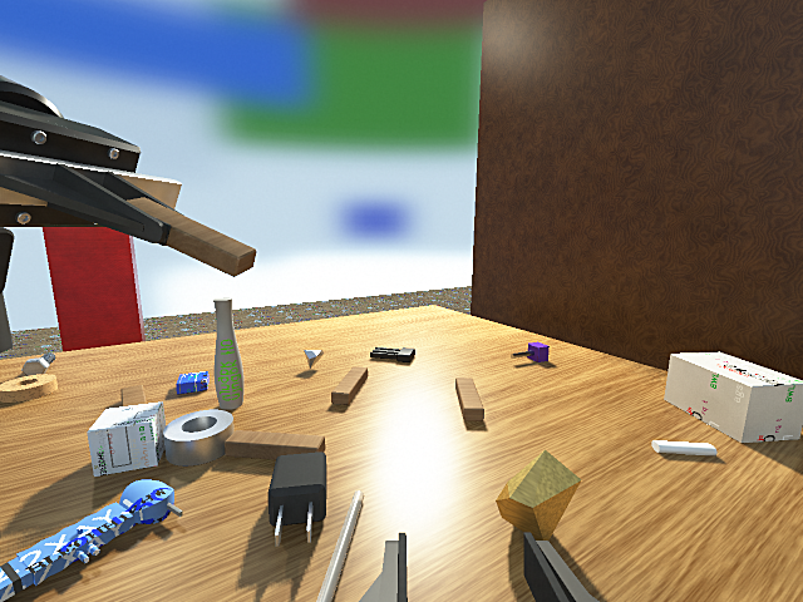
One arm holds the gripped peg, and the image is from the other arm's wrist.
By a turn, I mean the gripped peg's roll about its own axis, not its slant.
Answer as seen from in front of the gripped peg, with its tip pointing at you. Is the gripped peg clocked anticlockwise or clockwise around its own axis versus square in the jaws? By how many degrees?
anticlockwise, 14 deg
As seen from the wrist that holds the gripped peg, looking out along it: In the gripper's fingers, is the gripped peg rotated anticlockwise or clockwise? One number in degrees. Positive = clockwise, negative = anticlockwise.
14
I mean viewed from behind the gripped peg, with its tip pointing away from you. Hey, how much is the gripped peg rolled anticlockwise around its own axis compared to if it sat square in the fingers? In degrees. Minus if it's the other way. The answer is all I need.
-14
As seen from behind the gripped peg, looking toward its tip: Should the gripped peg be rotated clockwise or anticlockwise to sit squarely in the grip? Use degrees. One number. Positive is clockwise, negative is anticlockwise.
-14
